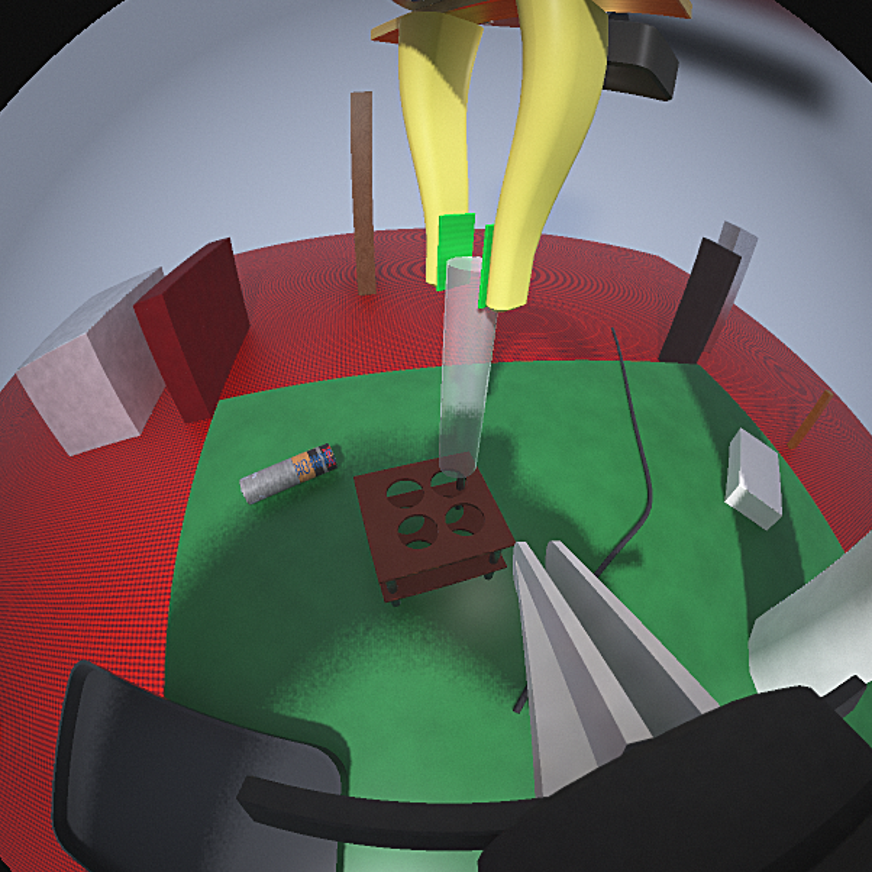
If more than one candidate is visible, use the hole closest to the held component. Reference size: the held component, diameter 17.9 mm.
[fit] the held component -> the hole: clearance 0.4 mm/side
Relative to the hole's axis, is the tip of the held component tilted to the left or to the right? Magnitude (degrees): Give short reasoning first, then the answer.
Tip at [457, 465]
50 mm back along its center line: [465, 376]
If it were straight, that would be at [466, 377]
The difference has a component of 0.8 px to the left
At about 2.63 px/mm, that's 0.8 / 2.63 = 0.3 mm
Its tail end leans asin(0.3 / 50) = 0° that way
So: 0 degrees

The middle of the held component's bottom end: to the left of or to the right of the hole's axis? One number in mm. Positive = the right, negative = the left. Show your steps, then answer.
Tip at [457, 465], hole at [449, 482]
Gap along the axis ≈ 12.7 mm
Pushed straight in, it lands at [455, 482]
Its miss has a component of 6.4 px to the right
Scale that way ≈ 2.0 px/mm
Offset = 6.4 / 2.0 = 3.2 mm
So: +3.2

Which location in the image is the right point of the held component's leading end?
[474, 466]

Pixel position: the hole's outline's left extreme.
[430, 480]

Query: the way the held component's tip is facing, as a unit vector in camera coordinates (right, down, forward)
[-0.05, 0.63, 0.77]
